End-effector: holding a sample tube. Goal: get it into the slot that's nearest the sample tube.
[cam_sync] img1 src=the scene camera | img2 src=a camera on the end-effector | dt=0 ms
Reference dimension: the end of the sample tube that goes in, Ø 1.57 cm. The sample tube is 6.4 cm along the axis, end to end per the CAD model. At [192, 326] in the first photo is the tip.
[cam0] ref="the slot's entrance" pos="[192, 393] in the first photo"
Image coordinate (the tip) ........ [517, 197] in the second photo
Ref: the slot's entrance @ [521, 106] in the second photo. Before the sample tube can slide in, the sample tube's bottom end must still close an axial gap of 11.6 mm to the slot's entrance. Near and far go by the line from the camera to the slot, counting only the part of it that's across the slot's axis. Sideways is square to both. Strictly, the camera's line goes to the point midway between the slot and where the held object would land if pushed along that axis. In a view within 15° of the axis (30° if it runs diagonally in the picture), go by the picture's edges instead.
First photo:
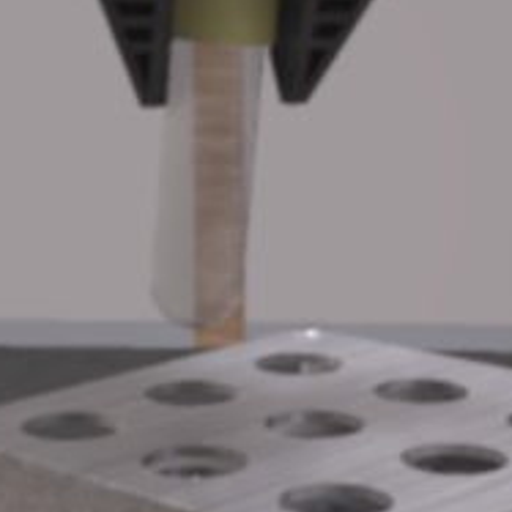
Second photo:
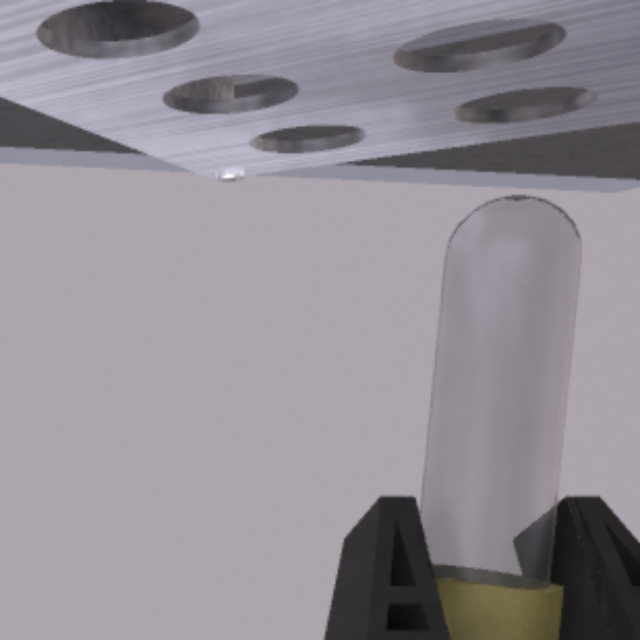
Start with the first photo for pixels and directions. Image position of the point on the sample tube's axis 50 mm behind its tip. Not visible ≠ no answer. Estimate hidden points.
[218, 34]

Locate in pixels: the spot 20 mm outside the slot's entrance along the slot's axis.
[191, 278]

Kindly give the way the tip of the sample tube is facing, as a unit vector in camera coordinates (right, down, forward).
[-0.08, 0.98, 0.17]

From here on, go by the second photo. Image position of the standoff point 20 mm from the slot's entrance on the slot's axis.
[517, 263]

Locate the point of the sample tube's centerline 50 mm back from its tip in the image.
[479, 582]

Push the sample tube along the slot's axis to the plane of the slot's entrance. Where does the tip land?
[520, 106]

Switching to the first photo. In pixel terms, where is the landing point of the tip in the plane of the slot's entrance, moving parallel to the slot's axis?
[193, 392]

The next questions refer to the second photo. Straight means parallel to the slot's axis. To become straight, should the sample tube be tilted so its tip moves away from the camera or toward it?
It should be tilted so its tip moves toward the camera.

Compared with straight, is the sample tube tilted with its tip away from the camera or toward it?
It's tilted with its tip away from the camera.

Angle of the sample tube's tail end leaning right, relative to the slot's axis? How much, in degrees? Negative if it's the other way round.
-3.6

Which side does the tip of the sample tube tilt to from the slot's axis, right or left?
Right

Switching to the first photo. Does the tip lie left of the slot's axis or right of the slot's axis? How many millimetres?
0 mm

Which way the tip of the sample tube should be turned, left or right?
It should be turned to the right.
